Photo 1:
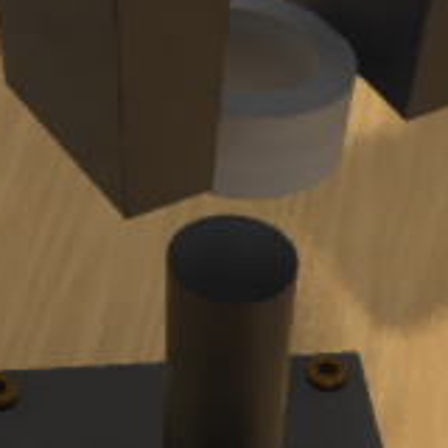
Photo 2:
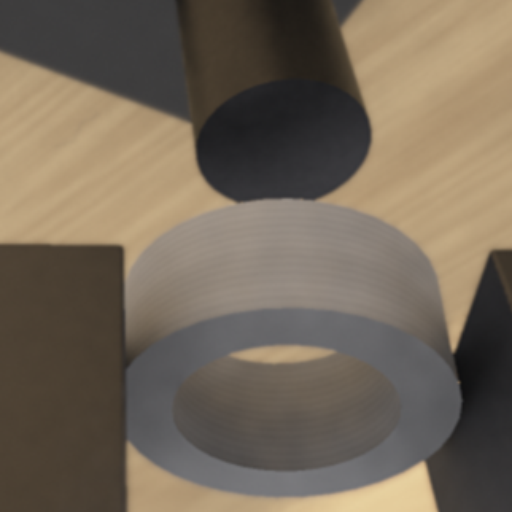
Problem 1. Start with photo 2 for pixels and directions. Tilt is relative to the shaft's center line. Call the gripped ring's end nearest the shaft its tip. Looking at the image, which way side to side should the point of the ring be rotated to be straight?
Left

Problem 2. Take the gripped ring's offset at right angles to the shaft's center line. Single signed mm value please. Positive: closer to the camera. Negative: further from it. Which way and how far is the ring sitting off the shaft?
-3

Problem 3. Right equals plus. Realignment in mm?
2 mm
